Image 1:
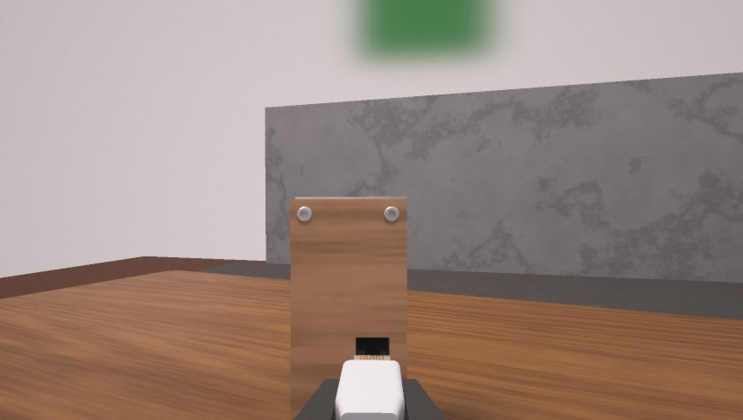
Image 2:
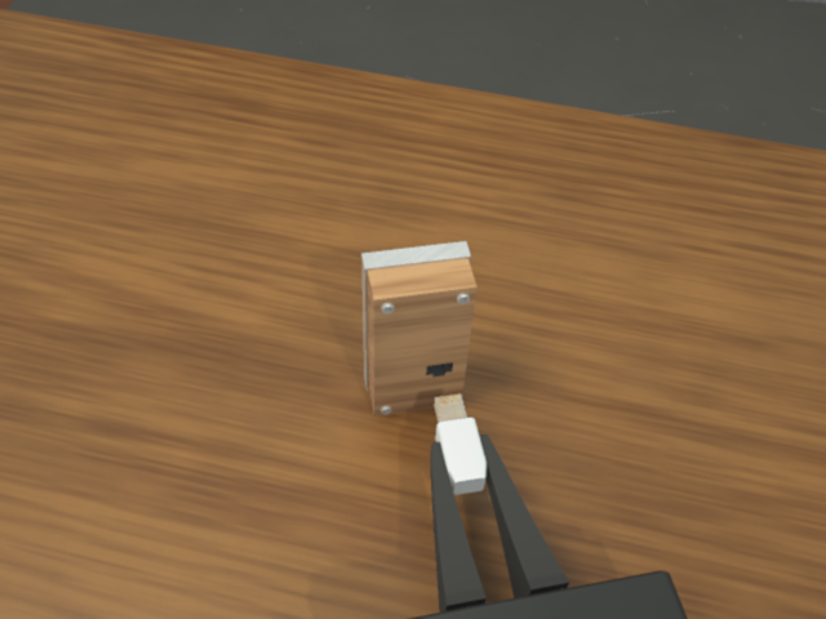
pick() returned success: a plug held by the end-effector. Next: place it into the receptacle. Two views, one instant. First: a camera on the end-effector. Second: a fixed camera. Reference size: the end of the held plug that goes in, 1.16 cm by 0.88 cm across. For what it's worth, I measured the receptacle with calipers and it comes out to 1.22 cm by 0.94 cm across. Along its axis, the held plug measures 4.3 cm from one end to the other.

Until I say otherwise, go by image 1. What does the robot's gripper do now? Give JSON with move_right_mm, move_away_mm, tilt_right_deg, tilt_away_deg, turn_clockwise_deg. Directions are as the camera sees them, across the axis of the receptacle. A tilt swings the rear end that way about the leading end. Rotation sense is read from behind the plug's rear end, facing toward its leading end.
{"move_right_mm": 0.0, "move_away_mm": -0.2, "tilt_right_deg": 0, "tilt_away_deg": 0, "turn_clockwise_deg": 0}
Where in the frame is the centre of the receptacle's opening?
[372, 347]
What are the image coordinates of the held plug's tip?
[372, 365]
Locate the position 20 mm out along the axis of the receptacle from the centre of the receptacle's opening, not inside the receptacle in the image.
[372, 368]
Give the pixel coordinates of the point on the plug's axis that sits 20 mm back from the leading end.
[371, 392]
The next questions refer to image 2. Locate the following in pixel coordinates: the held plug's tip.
[447, 399]
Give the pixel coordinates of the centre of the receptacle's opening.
[439, 368]
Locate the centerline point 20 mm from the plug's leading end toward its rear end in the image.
[457, 438]
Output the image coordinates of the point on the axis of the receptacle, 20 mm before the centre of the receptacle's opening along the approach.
[449, 405]
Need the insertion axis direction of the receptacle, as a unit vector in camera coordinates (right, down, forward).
[-0.20, -0.76, 0.62]
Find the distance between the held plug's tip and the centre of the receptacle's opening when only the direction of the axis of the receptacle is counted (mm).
16.8
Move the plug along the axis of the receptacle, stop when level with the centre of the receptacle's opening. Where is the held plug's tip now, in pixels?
[439, 369]
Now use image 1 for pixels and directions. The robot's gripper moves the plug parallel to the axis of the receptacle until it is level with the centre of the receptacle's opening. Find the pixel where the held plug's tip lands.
[372, 347]
